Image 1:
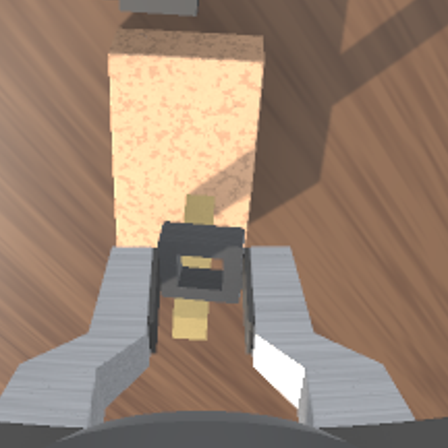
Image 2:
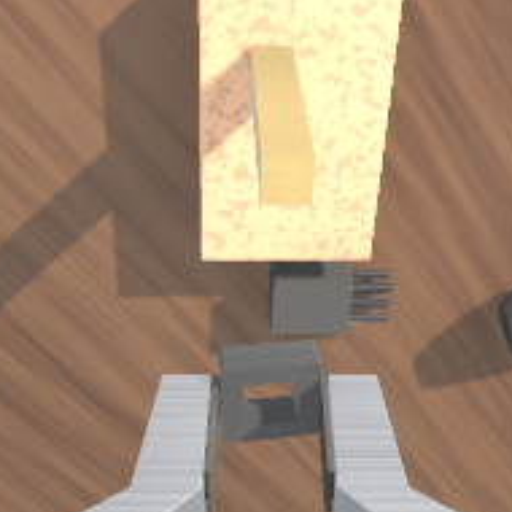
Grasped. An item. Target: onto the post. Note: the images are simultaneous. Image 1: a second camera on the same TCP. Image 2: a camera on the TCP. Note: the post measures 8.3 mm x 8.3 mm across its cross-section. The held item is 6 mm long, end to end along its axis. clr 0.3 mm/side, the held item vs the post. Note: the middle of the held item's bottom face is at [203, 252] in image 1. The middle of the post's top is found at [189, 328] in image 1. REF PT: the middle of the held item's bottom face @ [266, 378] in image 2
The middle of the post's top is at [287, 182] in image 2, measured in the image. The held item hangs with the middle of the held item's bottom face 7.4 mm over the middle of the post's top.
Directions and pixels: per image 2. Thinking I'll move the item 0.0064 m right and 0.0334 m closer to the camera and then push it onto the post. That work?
No. Tilt the item's back end 5° left, pivoting on its leading end. Turn it 2° clockwise, as seen from its back end. Then make that move, and push it straight on.
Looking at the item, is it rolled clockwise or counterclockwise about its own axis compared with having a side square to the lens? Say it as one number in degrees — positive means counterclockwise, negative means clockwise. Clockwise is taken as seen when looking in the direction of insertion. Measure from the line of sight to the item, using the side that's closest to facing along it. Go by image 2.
-7
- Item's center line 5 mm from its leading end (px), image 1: [200, 270]
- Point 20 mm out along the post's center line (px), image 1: [184, 395]
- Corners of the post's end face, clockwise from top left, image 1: [172, 316], [207, 319], [206, 340], [172, 337]
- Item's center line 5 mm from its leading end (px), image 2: [270, 400]
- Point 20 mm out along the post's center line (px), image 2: [298, 258]
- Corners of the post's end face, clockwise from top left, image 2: [261, 158], [315, 158], [312, 205], [259, 205]
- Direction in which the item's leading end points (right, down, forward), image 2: [-0.13, -0.51, 0.85]
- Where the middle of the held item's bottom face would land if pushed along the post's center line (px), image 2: [264, 348]
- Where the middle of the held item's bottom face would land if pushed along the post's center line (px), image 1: [205, 228]
